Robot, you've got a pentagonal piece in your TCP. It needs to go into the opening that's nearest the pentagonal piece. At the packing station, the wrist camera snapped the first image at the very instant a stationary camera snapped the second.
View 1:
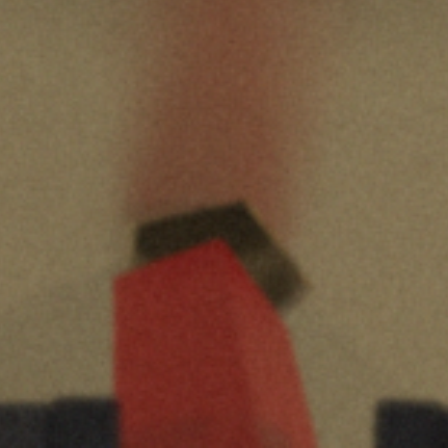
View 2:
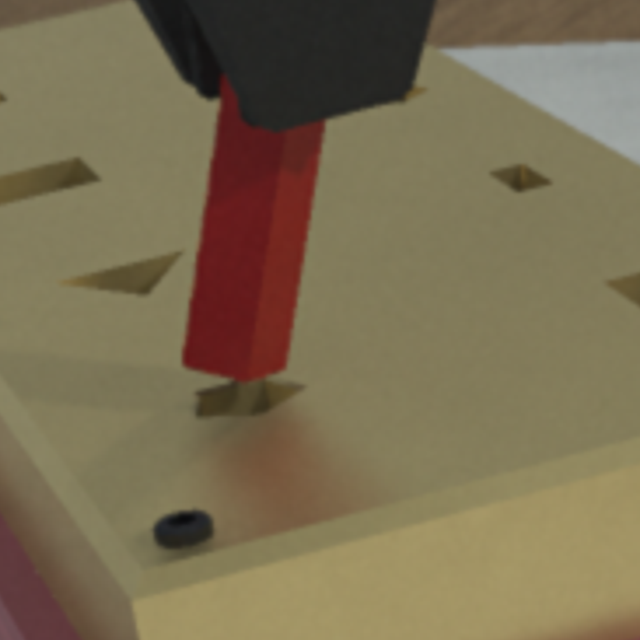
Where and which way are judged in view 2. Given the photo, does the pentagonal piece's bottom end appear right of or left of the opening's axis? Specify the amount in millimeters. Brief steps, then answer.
Tip at [228, 364], opening at [243, 396]
Gap along the axis ≈ 2.6 mm
Pushed straight in, it lands at [234, 396]
Its miss has a component of 9.3 px left
Scale that way ≈ 12.91 px/mm
Offset = 9.3 / 12.91 = 0.7 mm
=> Left, 0.7 mm
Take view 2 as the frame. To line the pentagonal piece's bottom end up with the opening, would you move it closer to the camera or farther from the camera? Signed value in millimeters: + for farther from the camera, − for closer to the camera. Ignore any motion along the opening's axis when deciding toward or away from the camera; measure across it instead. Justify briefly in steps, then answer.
View 2: tip at [228, 364], opening at [243, 396]
View 1: tip at [191, 328], opening at [208, 281]
Let g be the gap along the axis, d the offset away from view 2's camera, and s the offset to the right in view 2
s ≈ -0.7 mm
In view 2 it looks 2.6 mm out along the axis: 0.95 g + 0.32 d = 2.6
In view 1 it looks -0.7 mm across the axis (right is positive): -0.97 d + 0.22 s = -0.7
Solving: g = 2.5 mm, d = 0.6 mm
=> -0.6
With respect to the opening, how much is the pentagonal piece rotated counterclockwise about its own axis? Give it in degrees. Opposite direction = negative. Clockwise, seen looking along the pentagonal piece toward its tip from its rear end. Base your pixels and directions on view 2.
3
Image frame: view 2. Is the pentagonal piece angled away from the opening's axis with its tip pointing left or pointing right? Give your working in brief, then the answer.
Tip at [228, 364]
10 mm back along its center line: [247, 241]
If it were straight, that would be at [205, 242]
The difference has a component of 41.6 px right
At about 13.09 px/mm, that's 41.6 / 13.09 = 3.2 mm
Its rear end leans asin(3.2 / 10) = 19° that way, so its tip points left
=> Left
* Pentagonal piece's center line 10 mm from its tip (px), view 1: [204, 424]
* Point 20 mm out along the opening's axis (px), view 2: [197, 150]
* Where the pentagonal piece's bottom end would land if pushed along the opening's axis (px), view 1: [193, 291]
